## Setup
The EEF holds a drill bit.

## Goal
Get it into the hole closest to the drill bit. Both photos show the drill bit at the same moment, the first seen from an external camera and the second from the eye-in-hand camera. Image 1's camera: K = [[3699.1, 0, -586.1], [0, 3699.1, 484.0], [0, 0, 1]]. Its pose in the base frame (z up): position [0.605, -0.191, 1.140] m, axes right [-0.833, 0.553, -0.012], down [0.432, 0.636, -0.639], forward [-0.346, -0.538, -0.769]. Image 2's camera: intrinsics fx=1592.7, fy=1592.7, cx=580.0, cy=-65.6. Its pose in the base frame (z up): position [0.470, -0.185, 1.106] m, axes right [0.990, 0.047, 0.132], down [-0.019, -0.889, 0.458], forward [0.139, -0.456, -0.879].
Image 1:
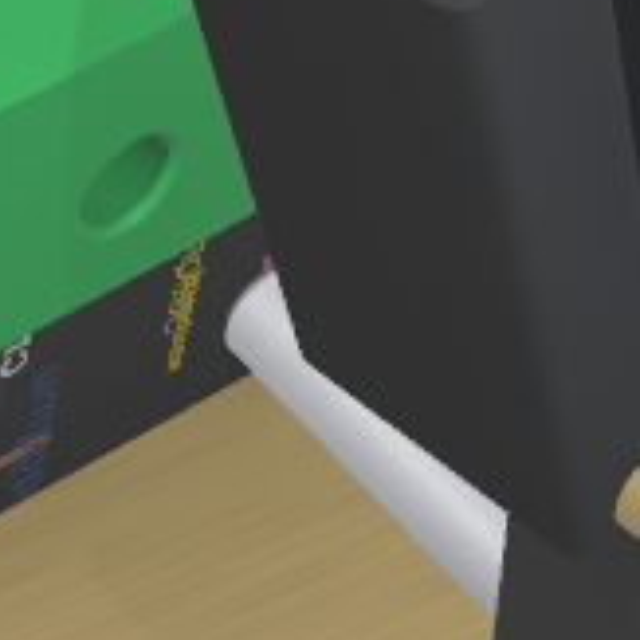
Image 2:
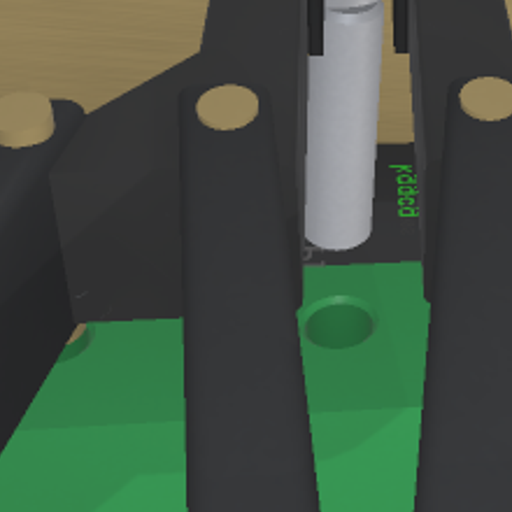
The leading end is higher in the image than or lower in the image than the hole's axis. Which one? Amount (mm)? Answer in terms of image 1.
higher, 0.4 mm

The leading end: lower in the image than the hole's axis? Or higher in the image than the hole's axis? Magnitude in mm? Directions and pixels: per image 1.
higher, 0.4 mm

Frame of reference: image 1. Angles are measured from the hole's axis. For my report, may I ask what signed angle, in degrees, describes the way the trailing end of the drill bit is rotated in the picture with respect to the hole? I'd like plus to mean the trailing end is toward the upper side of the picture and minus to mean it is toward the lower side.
-3°

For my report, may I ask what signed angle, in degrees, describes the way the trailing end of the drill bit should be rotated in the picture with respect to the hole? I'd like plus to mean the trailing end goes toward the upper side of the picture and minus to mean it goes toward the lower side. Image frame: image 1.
+3°

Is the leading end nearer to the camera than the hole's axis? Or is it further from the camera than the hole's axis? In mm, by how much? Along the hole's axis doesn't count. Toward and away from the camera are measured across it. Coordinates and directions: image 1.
nearer, 0.6 mm
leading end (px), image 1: [265, 300]
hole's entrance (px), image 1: [129, 187]
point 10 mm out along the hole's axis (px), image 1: [227, 275]
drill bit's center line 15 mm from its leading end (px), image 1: [411, 448]
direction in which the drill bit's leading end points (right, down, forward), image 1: [-0.50, -0.66, 0.56]
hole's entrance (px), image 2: [339, 321]
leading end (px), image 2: [336, 233]
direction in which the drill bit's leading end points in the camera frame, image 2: [-0.11, 0.89, 0.45]
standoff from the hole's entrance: 13.6 mm
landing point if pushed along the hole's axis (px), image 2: [339, 325]
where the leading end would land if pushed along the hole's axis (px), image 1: [131, 180]

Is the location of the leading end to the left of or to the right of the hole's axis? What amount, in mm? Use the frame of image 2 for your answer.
0.0 mm
